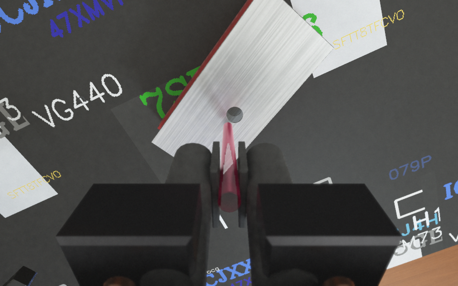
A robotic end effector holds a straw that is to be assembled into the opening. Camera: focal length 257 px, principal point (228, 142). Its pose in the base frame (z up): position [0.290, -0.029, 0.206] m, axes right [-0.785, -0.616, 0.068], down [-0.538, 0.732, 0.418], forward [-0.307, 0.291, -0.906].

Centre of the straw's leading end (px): (227, 126)

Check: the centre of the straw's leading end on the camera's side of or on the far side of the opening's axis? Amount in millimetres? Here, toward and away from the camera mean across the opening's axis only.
Far side, 6 mm

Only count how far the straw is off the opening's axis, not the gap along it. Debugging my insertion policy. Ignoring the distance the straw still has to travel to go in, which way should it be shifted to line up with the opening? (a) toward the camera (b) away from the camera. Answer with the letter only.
a
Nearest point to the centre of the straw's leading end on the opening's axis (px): (234, 117)
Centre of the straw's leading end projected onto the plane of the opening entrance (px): (227, 124)

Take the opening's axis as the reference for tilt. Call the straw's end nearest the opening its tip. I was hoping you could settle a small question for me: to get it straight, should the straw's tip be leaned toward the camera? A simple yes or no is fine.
Yes

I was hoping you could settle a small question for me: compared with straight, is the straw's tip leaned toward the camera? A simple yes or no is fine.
No

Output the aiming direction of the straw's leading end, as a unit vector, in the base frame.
[-0.16, 0.10, -0.98]
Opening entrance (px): (234, 114)

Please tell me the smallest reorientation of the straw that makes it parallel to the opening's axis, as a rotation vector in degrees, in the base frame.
[-6, -4, 1]

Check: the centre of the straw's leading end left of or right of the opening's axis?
Left

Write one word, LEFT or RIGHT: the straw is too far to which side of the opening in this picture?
LEFT
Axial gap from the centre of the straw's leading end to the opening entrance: 6 mm

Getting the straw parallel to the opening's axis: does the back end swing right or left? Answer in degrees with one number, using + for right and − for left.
-0.7
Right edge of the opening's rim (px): (243, 114)
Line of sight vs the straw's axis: 10.9°
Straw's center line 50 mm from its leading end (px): (228, 147)
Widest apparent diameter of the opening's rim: 17 px
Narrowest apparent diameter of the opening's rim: 16 px

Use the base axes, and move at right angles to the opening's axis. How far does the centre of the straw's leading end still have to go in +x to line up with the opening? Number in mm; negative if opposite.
0
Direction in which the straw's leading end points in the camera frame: [-0.01, -0.25, 0.97]
